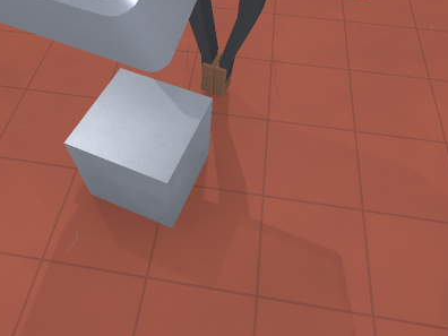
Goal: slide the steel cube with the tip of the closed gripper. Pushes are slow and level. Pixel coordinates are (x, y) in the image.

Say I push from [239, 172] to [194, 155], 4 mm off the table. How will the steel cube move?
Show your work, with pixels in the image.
In the image, it goes mostly left.
The center of mass is at [147, 149]. Projected to the push's height, it's at [150, 170].
The push's line passes above the center of mass.
Pushing left, above the center of mass, turns it counterclockwise.
Answer: It slides, and turns counterclockwise by about 20° (seen from above).
